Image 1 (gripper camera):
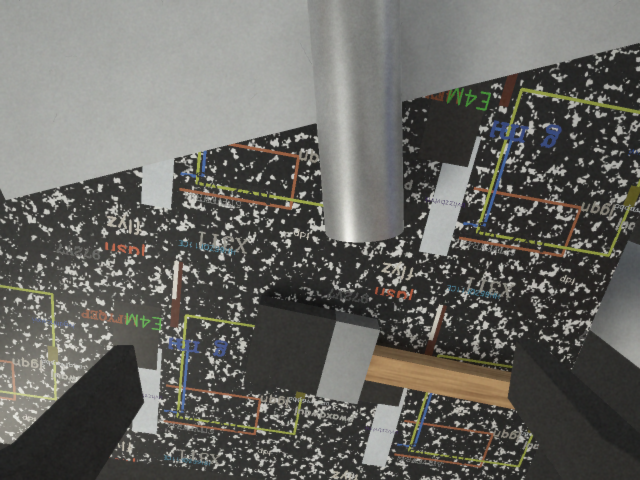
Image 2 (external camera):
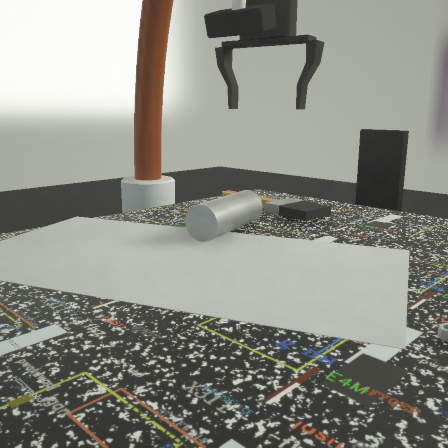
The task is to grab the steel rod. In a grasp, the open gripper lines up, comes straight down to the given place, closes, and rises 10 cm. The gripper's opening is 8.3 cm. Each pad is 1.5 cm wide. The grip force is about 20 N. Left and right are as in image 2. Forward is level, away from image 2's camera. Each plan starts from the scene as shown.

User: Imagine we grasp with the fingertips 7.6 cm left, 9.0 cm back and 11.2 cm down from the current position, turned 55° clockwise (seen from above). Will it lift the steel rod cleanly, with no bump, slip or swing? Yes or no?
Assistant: No

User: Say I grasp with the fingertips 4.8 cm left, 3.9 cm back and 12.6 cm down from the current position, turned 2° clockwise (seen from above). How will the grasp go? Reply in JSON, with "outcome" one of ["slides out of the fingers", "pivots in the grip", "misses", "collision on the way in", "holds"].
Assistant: {"outcome": "holds"}

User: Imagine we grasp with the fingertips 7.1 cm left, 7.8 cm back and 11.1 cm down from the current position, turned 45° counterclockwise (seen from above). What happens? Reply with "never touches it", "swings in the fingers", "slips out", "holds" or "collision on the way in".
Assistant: slips out
